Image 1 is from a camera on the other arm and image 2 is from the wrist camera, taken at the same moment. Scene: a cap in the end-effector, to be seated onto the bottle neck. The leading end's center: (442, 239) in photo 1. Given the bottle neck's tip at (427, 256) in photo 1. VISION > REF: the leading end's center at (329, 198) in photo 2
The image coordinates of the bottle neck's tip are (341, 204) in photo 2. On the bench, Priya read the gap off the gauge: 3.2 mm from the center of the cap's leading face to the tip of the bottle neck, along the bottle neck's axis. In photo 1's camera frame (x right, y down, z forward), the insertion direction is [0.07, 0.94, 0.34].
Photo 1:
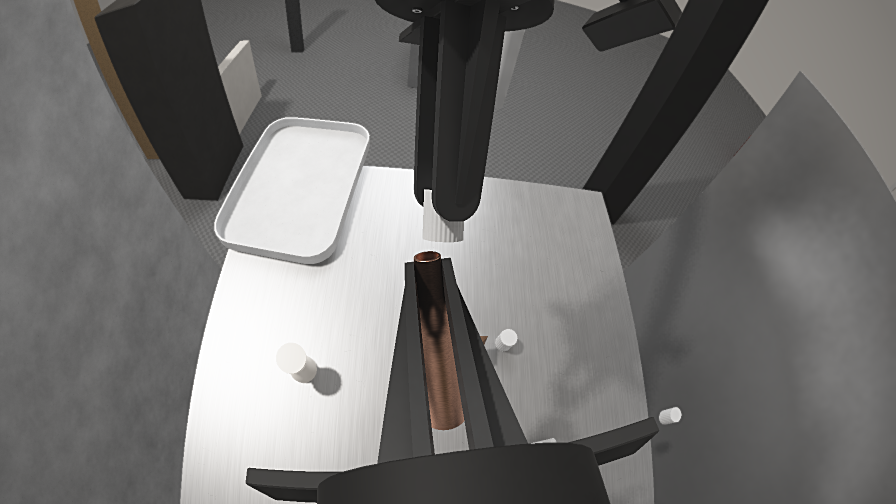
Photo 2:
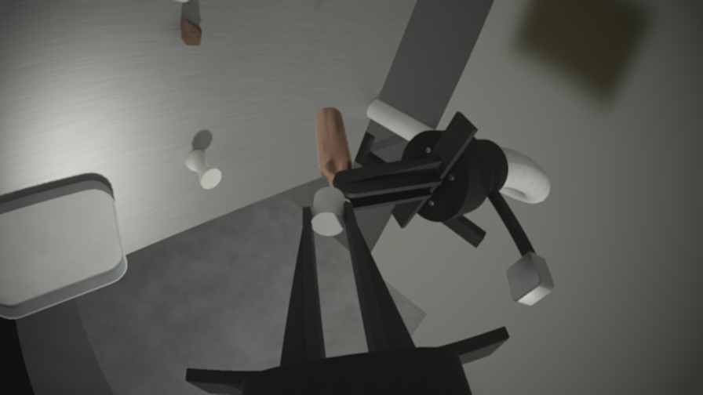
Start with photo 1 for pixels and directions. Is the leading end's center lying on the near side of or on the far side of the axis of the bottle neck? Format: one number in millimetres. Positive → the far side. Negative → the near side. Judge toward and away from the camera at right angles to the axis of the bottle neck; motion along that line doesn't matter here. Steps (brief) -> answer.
Photo 1: leading end at (442, 239), bottle neck at (427, 256)
Photo 2: leading end at (329, 198), bottle neck at (341, 204)
Let g be the gap along the axis, d the offset away from photo 1's camera, and s the offset to the right in photo 1
s ≈ 7.9 mm
In photo 1 it looks 7.2 mm out along the axis: 0.93 g + 0.37 d - 0.01 s = 7.2
In photo 2 it looks -7.1 mm across the axis (right is positive): -0.9 d + 0.43 s = -7.1
Solving: g = 3.2 mm, d = 11.7 mm
Answer: 11.7

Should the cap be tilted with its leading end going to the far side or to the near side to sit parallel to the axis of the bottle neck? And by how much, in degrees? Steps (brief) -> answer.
If it were straight, the cap would be seen about 71° from end-on
It's seen about 82° from end-on
Its rear end leans 82 - 71 = 11° to the far side, so its leading end points to the near side
Answer: Far side, 11 degrees

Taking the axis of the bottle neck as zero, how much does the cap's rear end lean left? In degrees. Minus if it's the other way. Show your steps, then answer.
Leading end at (442, 239)
10 mm back along its center line: (443, 218)
If it were straight, that would be at (441, 218)
The difference has a component of 2.8 px right
At about 2.14 px/mm, that's 2.8 / 2.14 = 1.3 mm
Its rear end leans asin(1.3 / 10) = 7° that way, so its leading end points left
Answer: -7

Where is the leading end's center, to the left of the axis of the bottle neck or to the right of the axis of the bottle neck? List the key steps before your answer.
Leading end at (442, 239), bottle neck at (427, 256)
Gap along the axis ≈ 3.2 mm
Pushed straight on, it lands at (443, 245)
Its miss has a component of 17.2 px right
Scale that way ≈ 2.17 px/mm
Offset = 17.2 / 2.17 = 7.9 mm
Answer: Right
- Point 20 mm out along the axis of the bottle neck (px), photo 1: (422, 212)
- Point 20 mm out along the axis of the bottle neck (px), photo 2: (345, 229)
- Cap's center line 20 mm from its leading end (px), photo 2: (328, 221)
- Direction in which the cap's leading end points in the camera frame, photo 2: [-0.02, -0.62, 0.79]
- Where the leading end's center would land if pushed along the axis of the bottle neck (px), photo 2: (329, 194)
